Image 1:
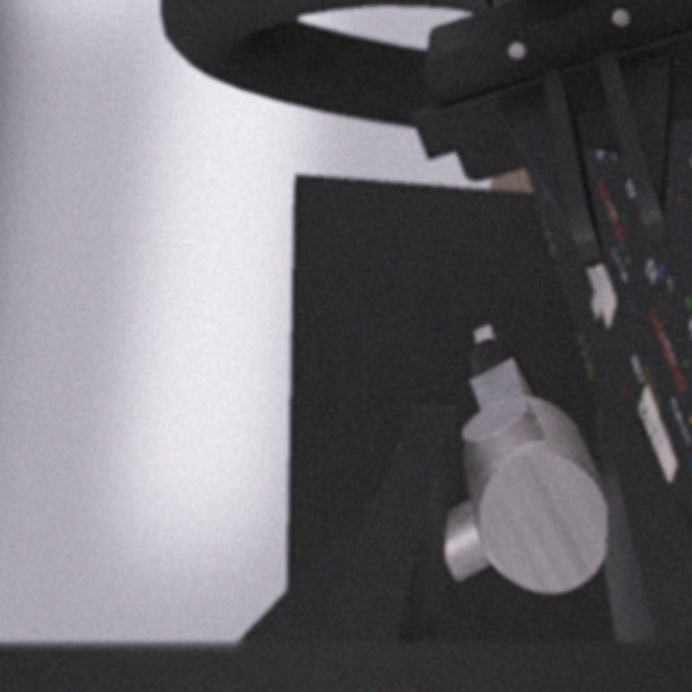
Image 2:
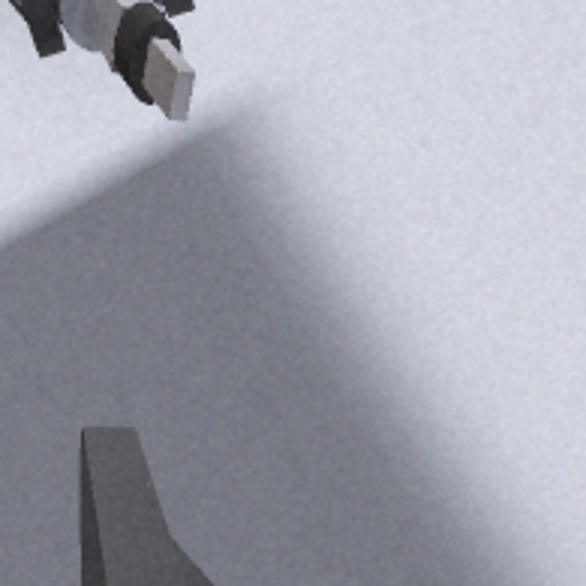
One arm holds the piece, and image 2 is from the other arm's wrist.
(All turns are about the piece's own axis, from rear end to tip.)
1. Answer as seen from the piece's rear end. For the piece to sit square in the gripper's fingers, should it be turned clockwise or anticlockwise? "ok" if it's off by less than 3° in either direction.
Clockwise

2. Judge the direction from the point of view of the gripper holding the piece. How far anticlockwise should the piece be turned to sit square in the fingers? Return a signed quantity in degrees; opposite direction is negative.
-27

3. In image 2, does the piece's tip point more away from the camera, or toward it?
Toward
